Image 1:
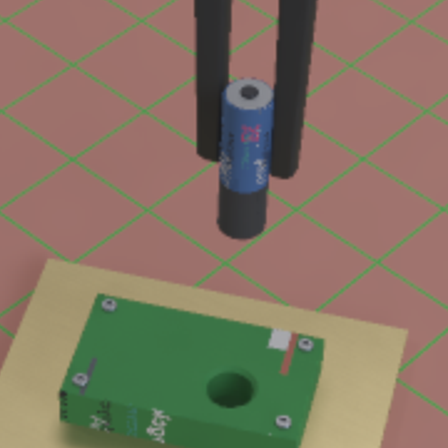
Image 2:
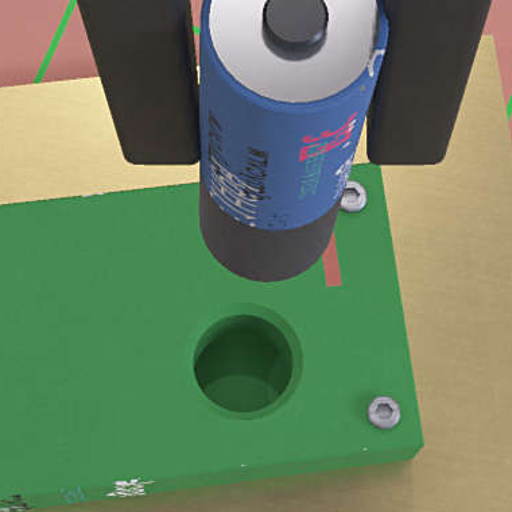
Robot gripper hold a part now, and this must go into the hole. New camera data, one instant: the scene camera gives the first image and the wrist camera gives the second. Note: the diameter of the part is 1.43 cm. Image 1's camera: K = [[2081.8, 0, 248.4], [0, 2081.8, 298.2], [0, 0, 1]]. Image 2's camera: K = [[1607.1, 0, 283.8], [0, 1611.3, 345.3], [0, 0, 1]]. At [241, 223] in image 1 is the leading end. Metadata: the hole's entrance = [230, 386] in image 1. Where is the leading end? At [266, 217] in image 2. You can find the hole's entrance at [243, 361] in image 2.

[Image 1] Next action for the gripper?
It's lined up and straight, so push it straight in.
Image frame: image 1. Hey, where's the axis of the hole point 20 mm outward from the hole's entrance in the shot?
[232, 344]
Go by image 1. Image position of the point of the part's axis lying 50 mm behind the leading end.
[249, 94]
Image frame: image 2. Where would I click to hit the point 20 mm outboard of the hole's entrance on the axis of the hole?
[247, 330]
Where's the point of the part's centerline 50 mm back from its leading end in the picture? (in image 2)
[294, 21]
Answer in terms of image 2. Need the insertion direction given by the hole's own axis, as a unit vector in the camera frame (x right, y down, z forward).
[-0.05, 0.22, 0.97]
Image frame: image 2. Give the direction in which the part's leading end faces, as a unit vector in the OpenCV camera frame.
[-0.05, 0.22, 0.97]
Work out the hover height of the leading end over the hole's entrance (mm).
73 mm
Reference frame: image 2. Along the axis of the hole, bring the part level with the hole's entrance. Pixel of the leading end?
[245, 361]
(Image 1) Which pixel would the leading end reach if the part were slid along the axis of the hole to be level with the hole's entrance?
[231, 387]
